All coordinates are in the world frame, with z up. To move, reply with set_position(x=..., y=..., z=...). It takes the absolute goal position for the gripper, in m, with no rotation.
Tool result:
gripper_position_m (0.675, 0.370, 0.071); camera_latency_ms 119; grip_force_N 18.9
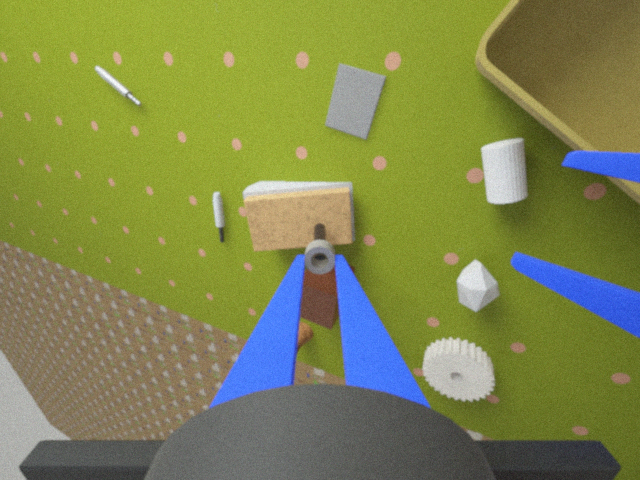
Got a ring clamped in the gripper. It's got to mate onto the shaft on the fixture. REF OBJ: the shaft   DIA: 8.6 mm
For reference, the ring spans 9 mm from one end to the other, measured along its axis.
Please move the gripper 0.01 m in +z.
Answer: set_position(x=0.675, y=0.370, z=0.081)
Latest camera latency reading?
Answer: 119 ms
